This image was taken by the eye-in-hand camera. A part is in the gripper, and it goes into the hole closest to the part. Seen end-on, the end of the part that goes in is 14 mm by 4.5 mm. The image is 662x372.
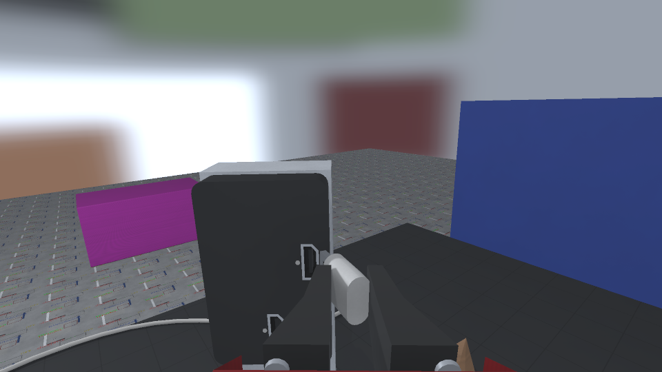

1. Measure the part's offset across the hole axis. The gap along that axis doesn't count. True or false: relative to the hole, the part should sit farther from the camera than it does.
True
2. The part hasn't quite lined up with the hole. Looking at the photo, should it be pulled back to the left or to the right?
It should be pulled back to the left.
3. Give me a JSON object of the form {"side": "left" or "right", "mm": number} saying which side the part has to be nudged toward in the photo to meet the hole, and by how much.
{"side": "left", "mm": 6.3}
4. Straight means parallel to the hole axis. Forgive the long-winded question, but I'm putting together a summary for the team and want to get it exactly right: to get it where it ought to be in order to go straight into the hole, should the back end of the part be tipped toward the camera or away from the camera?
Away
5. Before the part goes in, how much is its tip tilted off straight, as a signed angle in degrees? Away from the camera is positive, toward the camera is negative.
+4°
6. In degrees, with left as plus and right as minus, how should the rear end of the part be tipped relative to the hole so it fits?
+25°
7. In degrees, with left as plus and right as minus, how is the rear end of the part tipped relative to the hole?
-25°
